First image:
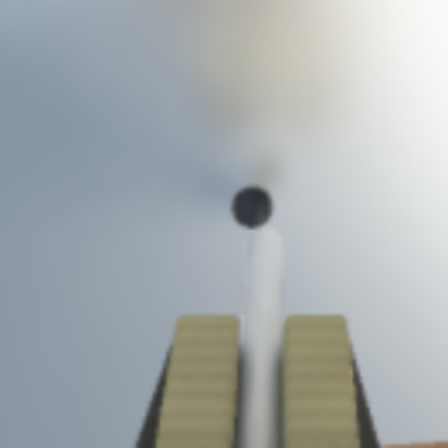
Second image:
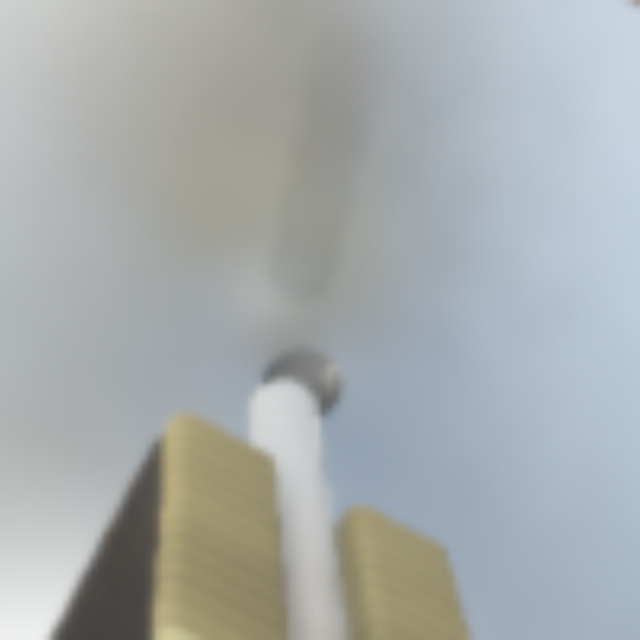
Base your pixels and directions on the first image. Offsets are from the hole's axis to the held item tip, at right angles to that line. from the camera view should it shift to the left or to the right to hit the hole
to the left
